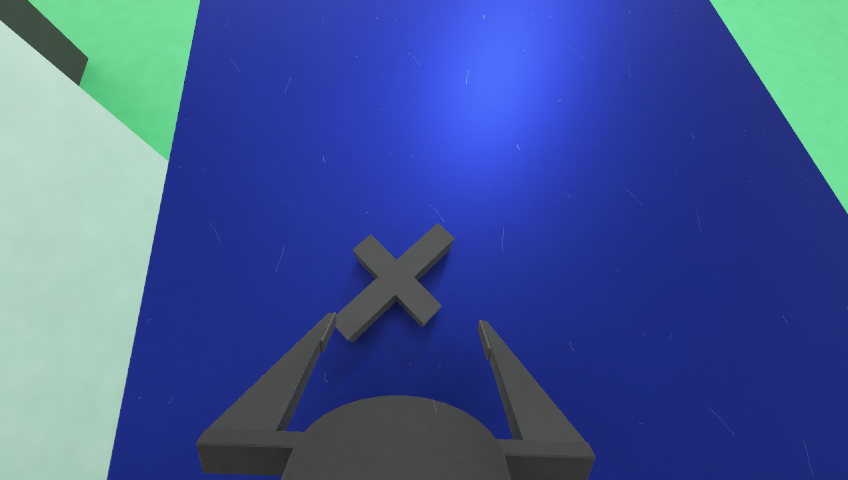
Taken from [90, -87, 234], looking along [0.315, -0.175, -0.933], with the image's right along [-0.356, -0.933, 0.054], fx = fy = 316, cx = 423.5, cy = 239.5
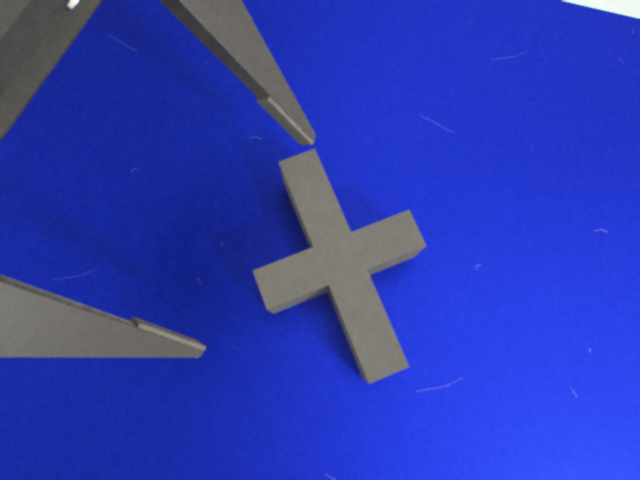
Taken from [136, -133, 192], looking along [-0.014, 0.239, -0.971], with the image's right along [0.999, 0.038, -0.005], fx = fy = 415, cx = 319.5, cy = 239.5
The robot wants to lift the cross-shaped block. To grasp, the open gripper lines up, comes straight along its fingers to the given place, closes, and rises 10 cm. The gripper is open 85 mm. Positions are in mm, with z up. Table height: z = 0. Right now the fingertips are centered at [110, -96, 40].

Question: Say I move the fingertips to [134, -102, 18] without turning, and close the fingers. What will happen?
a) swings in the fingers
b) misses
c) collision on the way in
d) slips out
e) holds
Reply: d
